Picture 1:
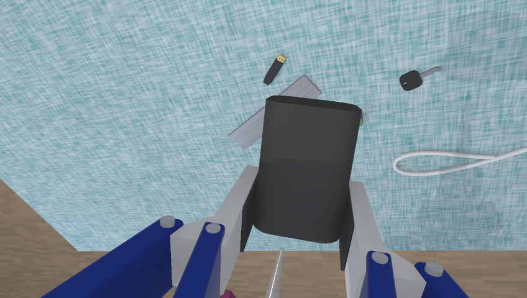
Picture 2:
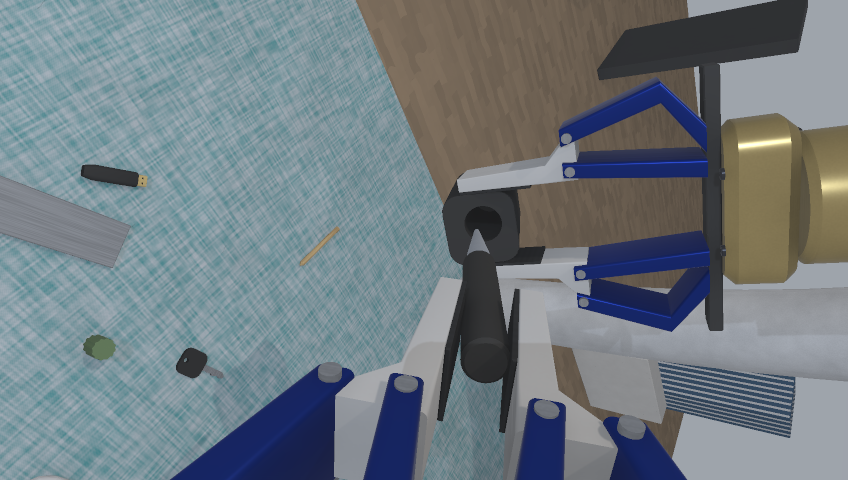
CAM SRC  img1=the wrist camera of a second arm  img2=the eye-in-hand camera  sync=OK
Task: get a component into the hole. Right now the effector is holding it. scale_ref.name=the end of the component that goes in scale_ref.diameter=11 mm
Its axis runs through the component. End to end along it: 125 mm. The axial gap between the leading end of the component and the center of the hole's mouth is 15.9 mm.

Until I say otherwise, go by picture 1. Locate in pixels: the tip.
(282, 248)
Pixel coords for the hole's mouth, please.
(290, 220)
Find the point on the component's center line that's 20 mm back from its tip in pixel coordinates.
(274, 287)
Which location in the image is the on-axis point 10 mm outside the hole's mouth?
(287, 240)
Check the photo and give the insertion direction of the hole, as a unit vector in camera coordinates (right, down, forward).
[0.10, -0.96, -0.24]
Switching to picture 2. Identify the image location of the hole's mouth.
(483, 223)
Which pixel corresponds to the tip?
(476, 231)
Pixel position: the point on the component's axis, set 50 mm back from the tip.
(479, 264)
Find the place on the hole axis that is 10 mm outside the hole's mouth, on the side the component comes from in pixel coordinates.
(481, 230)
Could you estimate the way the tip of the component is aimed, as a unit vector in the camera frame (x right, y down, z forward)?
[0.08, -0.27, 0.96]
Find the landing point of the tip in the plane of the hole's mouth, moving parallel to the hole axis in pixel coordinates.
(479, 220)
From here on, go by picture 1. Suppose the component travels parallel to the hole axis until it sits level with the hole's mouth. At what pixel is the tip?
(286, 218)
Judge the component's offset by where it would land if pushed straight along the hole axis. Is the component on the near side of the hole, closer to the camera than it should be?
No
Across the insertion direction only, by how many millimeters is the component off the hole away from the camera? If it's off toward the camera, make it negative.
+1.6 mm
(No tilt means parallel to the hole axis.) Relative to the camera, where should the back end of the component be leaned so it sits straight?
Away from the camera
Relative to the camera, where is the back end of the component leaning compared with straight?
Toward the camera
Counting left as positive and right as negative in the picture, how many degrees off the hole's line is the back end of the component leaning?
4°
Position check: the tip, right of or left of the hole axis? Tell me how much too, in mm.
left, 2.0 mm
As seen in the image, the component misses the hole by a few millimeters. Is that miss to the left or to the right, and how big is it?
To the left, 2.0 mm
